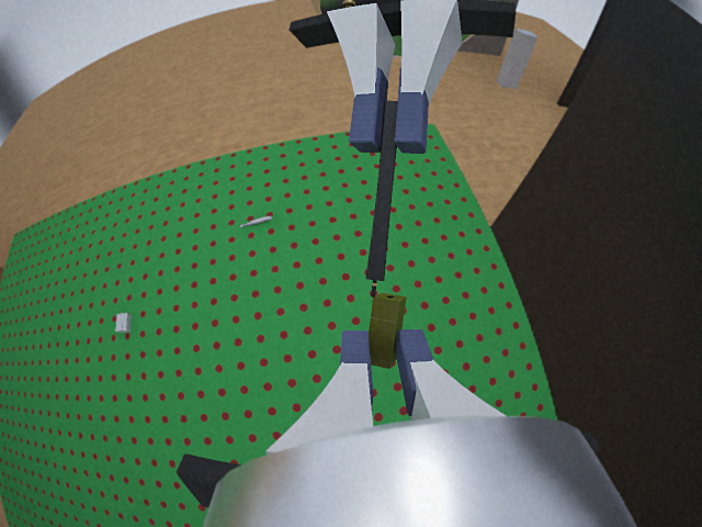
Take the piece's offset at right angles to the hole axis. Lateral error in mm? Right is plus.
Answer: -6 mm
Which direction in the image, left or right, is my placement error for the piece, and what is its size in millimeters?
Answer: Left, 6 mm
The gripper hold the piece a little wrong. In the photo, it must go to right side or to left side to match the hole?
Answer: Right side
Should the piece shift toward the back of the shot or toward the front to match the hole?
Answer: Toward the back
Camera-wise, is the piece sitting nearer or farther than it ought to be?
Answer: nearer
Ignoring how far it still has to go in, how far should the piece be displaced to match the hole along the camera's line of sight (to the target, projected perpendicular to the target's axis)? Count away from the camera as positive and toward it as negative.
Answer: +4 mm
